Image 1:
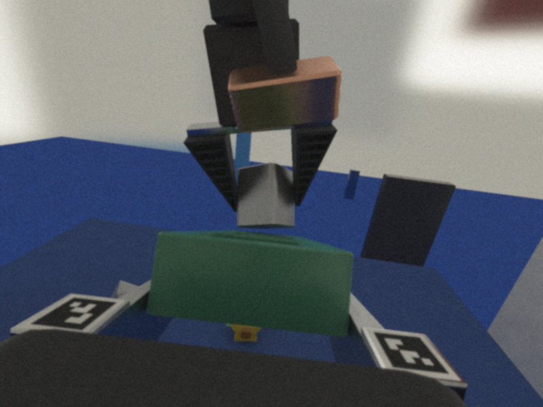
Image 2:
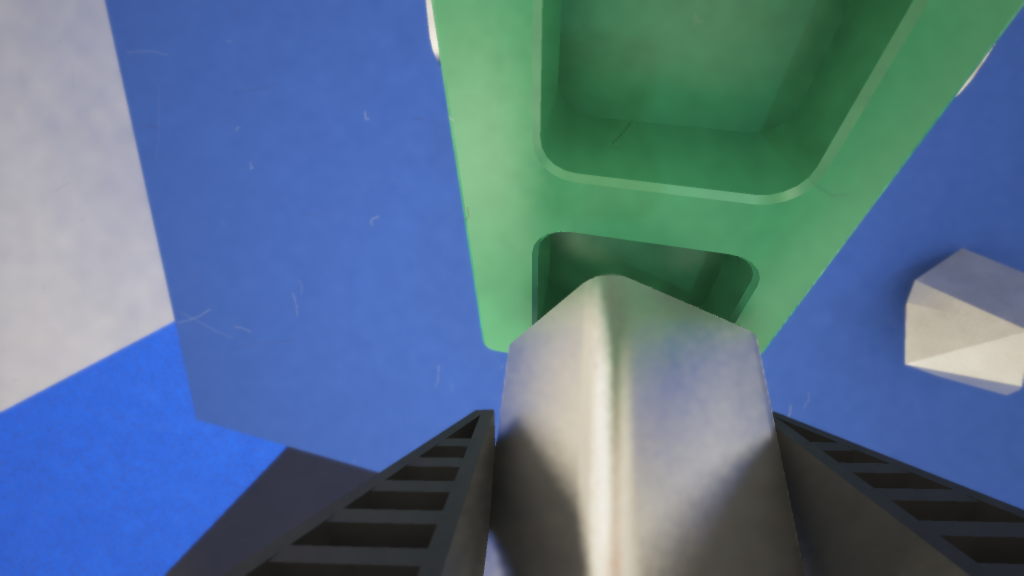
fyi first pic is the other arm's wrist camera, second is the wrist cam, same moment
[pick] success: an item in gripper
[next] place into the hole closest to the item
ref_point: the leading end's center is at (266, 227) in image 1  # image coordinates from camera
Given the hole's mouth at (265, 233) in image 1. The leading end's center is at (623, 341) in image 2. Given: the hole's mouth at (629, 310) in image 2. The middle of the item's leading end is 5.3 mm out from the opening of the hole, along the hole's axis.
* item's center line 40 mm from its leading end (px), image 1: (266, 181)
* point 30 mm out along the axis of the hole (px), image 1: (269, 197)
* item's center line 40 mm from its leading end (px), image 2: (628, 560)
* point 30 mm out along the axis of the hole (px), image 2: (615, 451)
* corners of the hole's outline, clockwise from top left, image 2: (537, 231), (764, 263), (700, 372), (536, 343)
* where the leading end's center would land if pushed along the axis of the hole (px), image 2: (625, 321)
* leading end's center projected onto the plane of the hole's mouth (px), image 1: (265, 233)
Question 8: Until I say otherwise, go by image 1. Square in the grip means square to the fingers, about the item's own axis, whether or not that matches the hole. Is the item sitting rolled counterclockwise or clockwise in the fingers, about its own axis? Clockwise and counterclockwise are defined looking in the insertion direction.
clockwise
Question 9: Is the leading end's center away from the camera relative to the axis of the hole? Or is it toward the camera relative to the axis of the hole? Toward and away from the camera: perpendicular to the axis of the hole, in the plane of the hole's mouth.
away
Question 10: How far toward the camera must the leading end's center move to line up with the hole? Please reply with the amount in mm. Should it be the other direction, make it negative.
3.8
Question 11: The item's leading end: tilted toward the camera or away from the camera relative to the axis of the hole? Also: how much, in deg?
toward, 3 degrees
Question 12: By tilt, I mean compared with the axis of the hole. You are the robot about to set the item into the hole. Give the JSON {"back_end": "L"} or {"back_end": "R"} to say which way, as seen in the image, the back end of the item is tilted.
{"back_end": "L"}
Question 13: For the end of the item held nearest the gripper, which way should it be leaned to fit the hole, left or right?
right
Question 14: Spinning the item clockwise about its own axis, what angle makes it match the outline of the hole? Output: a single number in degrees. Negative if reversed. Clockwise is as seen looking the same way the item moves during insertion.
-30
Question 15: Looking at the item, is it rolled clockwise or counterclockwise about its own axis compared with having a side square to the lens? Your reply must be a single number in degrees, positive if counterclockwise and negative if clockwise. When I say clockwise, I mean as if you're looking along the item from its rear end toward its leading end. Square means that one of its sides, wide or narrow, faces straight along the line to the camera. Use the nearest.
-32
